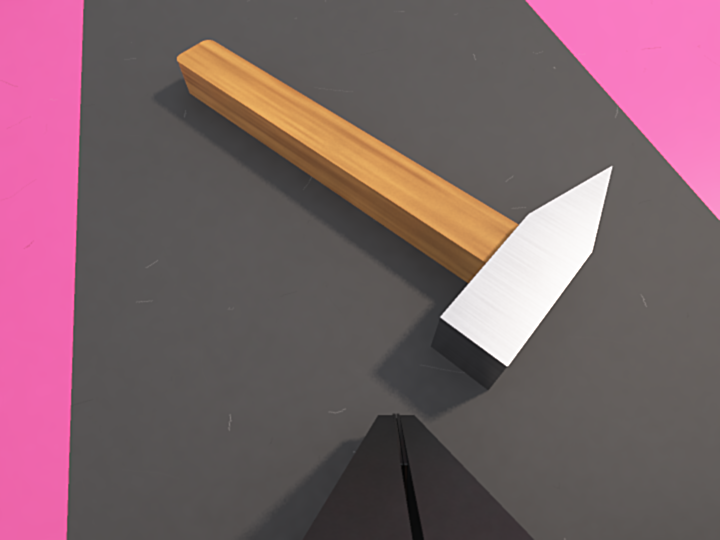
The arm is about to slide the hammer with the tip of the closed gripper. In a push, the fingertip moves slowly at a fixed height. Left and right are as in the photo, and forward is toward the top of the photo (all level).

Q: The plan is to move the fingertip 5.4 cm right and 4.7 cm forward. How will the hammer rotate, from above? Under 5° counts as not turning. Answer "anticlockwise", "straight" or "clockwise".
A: anticlockwise

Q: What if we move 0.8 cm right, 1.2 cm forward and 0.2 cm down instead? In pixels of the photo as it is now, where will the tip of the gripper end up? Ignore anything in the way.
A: (417, 402)
